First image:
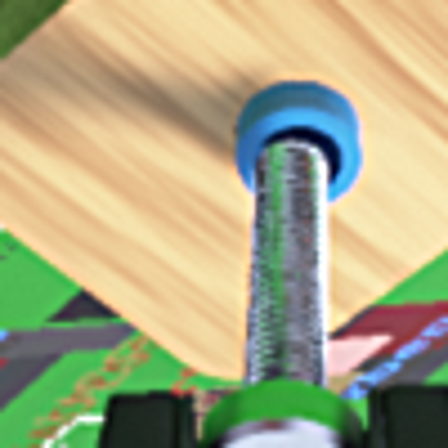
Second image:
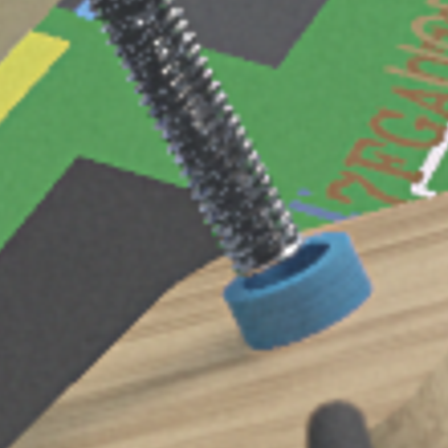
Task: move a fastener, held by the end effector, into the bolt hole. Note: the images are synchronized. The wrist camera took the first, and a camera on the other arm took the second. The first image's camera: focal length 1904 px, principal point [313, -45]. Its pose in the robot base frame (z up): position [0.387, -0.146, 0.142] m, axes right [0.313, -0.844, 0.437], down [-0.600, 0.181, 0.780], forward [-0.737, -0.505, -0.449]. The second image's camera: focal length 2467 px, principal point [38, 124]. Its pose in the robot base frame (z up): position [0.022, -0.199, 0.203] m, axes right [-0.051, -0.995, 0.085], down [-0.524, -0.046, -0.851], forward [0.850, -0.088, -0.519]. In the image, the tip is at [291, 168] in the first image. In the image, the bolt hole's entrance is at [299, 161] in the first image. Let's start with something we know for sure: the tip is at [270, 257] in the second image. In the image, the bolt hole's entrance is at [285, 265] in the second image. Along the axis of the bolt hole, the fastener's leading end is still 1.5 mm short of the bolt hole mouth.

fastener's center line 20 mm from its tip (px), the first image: [287, 290]
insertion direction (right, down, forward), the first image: [-0.03, -0.51, 0.86]
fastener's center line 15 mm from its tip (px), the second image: [198, 126]
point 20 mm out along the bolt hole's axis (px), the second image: [197, 87]
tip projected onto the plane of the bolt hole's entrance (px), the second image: [276, 270]
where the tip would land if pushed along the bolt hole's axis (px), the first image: [290, 159]
